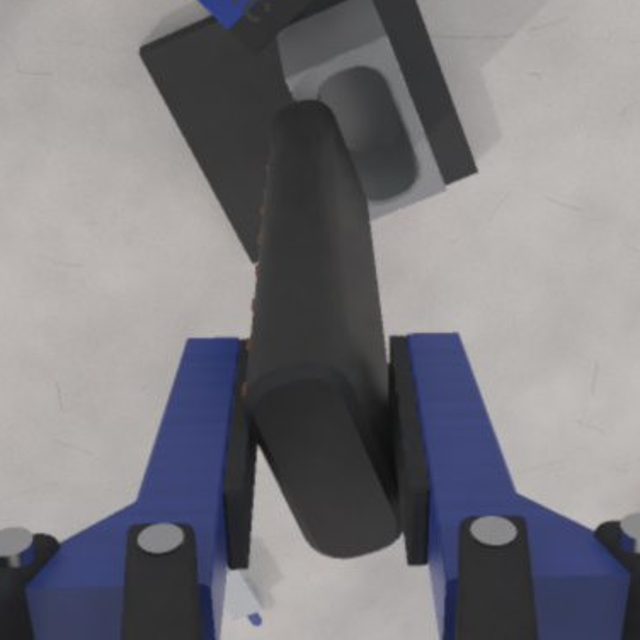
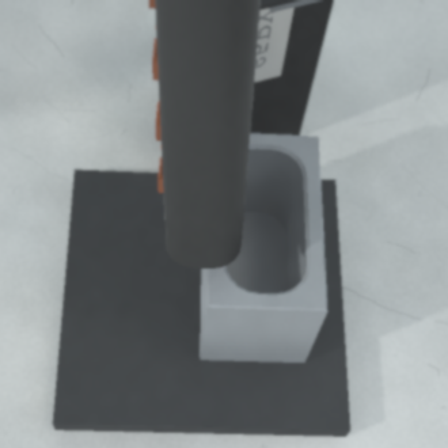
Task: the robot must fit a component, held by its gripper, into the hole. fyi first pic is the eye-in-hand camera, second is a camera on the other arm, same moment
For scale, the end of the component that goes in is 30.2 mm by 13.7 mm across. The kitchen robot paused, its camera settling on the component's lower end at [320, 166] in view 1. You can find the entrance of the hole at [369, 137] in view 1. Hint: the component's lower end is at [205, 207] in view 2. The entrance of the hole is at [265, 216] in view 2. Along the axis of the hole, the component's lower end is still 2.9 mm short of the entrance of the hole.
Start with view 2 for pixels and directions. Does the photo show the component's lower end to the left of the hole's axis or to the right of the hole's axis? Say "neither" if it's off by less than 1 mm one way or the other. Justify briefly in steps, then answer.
Leading end at [205, 207], hole at [265, 216]
Gap along the axis ≈ 2.9 mm
Pushed straight in, it lands at [204, 215]
Its miss has a component of 60.4 px to the left
Scale that way ≈ 5.22 px/mm
Offset = 60.4 / 5.22 = 11.6 mm
Final answer: left
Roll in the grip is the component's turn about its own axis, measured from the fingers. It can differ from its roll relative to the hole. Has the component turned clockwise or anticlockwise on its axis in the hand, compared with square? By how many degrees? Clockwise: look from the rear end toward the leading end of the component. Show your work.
Across its leading end, its midline runs from [176, 206] to [234, 209]
Square in the fingers, that would run from [178, 199] to [232, 216]
So it's rolled about 20° anticlockwise
Final answer: anticlockwise, 20 deg
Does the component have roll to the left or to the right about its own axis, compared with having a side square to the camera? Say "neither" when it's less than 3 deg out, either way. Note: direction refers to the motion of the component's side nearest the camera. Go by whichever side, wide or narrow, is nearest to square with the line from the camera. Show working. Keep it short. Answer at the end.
Across its leading end, its midline runs from [176, 206] to [234, 209]
Square to the camera, that would run from [176, 207] to [234, 208]
So it's rolled about 1° to the left
Final answer: neither
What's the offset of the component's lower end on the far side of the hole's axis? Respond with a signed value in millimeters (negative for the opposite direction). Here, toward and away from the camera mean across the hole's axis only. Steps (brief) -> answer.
View 2: leading end at [205, 207], hole at [265, 216]
View 1: leading end at [320, 166], hole at [369, 137]
Let g be the gap along the axis, d the offset away from view 2's camera, and s the offset to the right in view 2
s ≈ -11.6 mm
In view 2 it looks -0.9 mm out along the axis: 0.52 g + 0.85 d + 0.06 s = -0.9
In view 1 it looks 2.4 mm out along the axis: 0.45 g - 0.89 d + 0.06 s = 2.4
Solving: g = 2.9 mm, d = -2.0 mm
Final answer: -2.0
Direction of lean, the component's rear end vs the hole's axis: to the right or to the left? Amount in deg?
left, 4 deg
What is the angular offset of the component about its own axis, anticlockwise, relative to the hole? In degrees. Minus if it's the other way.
-2
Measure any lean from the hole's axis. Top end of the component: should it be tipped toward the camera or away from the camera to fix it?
toward
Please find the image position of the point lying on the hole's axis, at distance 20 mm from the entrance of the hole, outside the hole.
[279, 156]
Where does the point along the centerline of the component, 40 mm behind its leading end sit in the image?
[208, 31]
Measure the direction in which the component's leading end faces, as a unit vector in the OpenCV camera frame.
[-0.02, 0.53, 0.85]
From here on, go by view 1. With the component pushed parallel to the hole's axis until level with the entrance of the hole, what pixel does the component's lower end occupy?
[319, 160]
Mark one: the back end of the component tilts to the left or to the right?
left
